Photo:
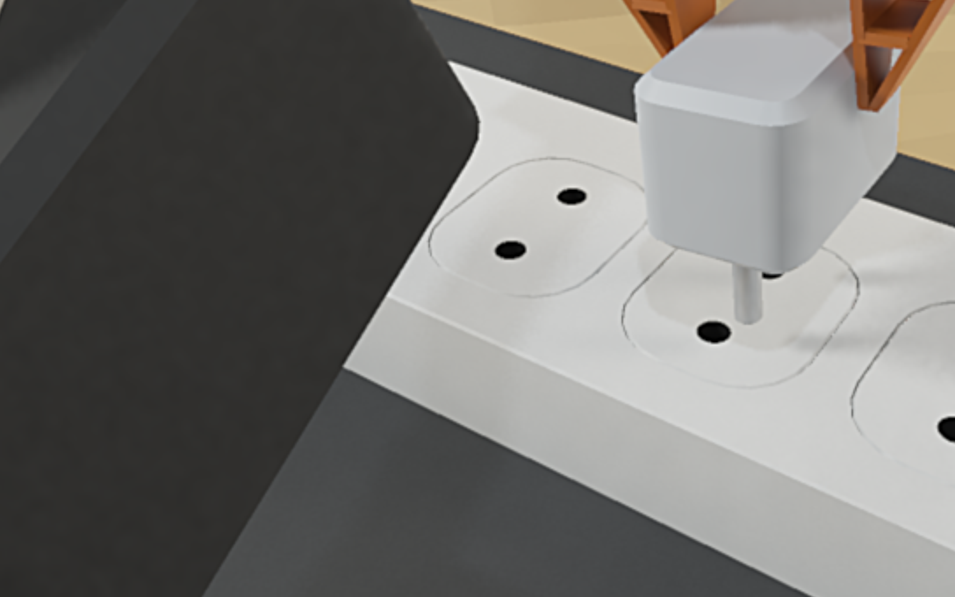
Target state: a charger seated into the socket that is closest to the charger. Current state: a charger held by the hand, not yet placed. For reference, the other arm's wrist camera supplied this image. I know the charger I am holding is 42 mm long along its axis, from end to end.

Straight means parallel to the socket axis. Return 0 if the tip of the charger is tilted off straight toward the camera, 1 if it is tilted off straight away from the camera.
0
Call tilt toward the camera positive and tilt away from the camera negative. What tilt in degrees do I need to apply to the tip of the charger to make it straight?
-2.5°
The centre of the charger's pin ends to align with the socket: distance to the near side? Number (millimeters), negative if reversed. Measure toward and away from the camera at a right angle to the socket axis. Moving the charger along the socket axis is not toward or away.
-2.2
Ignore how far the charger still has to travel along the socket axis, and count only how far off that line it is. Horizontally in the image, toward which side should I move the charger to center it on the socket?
The left.
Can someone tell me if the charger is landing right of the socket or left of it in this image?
It's landing right of it.
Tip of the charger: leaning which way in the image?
Right
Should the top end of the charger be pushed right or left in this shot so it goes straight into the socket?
Right.
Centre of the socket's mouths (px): (741, 299)
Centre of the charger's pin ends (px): (776, 285)
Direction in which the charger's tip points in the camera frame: [0.10, 0.77, 0.62]
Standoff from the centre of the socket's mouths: 5.5 mm
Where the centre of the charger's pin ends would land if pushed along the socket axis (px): (773, 311)
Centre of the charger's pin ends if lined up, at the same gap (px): (744, 273)
